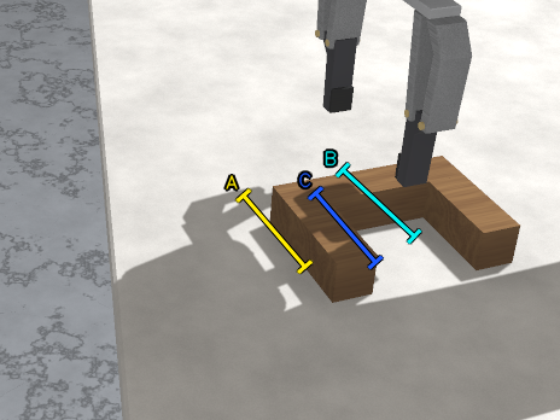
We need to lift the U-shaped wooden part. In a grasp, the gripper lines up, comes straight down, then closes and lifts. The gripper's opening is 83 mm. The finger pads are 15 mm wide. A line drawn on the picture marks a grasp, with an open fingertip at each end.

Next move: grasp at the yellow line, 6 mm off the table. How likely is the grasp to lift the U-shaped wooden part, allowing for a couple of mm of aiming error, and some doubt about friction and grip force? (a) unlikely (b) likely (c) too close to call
a
